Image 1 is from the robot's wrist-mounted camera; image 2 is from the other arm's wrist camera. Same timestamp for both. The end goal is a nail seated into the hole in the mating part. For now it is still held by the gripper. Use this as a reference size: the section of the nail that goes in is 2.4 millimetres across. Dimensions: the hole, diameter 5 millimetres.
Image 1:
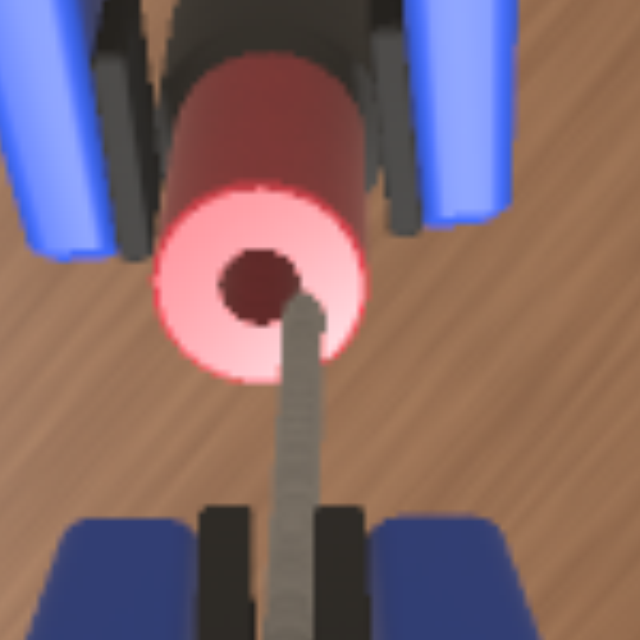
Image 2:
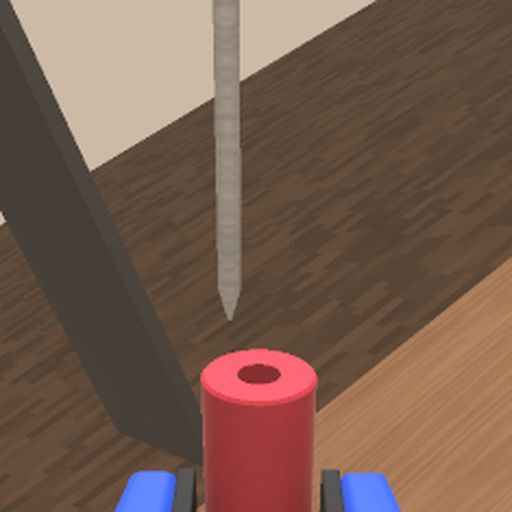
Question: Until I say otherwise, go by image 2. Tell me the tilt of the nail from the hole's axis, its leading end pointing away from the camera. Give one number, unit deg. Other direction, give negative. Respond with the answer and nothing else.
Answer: 1.0
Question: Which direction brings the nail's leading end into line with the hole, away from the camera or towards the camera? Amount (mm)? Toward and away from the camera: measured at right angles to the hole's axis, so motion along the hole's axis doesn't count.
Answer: 2 mm away
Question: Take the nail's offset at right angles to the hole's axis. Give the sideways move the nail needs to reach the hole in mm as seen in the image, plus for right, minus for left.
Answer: +3 mm
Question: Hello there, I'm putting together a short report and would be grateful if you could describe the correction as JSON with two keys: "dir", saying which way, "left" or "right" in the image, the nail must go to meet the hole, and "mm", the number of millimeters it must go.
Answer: {"dir": "right", "mm": 3}
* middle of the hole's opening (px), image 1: (259, 287)
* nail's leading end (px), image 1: (305, 291)
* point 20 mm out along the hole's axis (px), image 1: (250, 423)
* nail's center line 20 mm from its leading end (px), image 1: (298, 429)
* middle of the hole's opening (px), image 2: (258, 374)
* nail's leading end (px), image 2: (229, 319)
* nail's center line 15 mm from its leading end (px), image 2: (228, 178)
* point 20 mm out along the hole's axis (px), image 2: (259, 197)
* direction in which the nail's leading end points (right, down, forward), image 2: [-0.01, 0.81, 0.59]
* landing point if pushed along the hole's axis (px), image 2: (230, 384)
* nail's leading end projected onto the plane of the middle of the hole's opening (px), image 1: (306, 244)
